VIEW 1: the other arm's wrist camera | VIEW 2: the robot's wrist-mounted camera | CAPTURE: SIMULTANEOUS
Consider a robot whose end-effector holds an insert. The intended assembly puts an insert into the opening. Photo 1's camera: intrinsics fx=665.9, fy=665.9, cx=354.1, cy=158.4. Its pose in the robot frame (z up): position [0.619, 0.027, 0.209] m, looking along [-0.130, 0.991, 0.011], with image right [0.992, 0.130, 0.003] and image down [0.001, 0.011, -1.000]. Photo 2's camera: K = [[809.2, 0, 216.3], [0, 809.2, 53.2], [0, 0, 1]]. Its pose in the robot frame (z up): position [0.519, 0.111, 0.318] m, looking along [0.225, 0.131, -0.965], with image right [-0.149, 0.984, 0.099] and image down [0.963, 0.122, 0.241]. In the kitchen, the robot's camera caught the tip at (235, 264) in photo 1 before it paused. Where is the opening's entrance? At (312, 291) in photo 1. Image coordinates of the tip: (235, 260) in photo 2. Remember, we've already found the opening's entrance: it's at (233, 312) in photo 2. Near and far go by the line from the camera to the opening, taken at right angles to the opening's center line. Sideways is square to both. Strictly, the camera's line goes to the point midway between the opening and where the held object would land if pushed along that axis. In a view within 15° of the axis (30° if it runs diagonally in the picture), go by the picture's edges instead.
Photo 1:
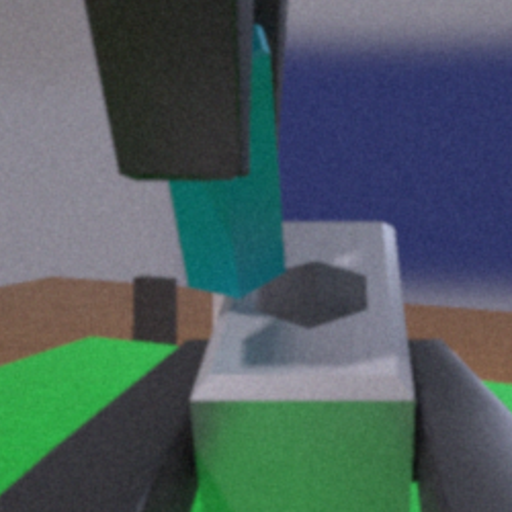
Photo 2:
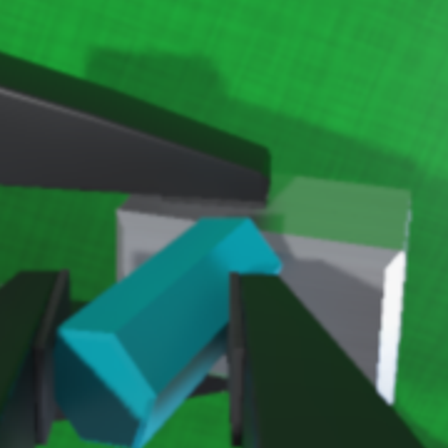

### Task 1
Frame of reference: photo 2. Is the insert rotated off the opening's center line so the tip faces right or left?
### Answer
Right
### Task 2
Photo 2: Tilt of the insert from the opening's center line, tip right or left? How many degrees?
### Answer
11° right
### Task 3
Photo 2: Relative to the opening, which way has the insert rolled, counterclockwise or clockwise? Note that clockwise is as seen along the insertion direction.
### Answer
Counterclockwise
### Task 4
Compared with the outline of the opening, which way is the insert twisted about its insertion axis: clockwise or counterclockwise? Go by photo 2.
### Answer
It's twisted counterclockwise.
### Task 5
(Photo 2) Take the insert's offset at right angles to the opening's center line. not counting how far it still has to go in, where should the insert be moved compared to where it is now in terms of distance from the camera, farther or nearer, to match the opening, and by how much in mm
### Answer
farther, 12.5 mm
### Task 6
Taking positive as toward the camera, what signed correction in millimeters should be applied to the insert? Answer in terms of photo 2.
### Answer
-12.5 mm
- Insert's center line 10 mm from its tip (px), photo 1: (229, 217)
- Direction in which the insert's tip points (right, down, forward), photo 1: [0.00, 0.84, 0.55]
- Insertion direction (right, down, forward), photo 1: [0.00, 0.93, 0.36]
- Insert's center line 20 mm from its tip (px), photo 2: (176, 315)
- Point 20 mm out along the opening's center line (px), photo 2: (202, 377)
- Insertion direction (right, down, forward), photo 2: [0.27, -0.22, 0.94]
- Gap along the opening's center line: 4.8 mm
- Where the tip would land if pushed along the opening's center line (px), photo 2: (242, 248)
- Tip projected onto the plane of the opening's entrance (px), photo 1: (237, 288)
